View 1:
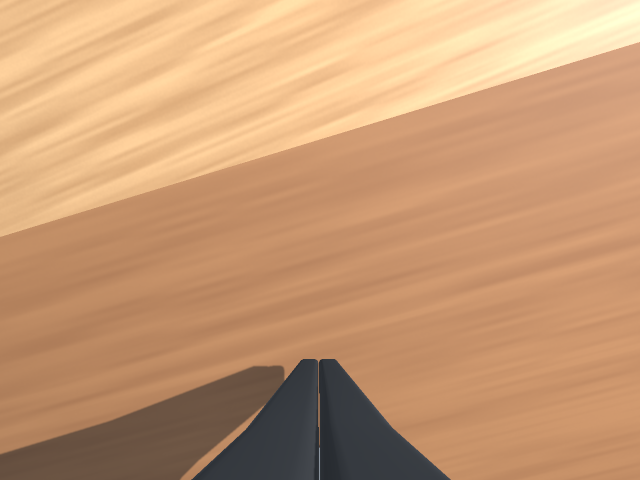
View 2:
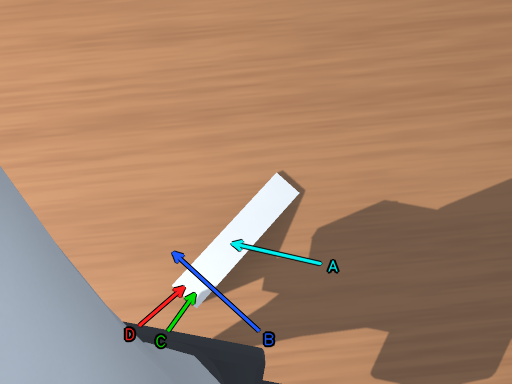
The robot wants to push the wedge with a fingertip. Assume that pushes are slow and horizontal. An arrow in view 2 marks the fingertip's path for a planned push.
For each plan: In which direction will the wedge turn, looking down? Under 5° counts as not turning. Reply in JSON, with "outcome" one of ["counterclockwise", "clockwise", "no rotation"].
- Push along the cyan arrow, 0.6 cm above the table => {"outcome": "counterclockwise"}
